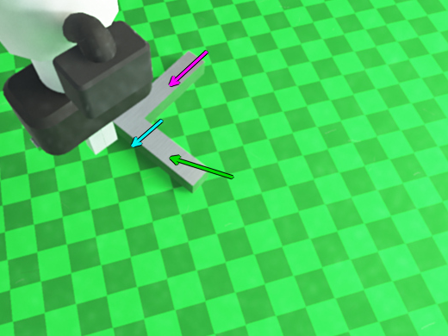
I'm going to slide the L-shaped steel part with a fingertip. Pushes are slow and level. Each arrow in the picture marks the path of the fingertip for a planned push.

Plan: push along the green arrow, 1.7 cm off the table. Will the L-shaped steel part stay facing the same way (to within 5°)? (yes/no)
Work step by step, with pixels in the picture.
The push goes from (231, 177) to (171, 158).
In the picture, it goes mostly left.
The center of mass is at (163, 119).
The push's line passes below the center of mass.
Pushing left, below the center of mass, turns it clockwise.
Answer: no
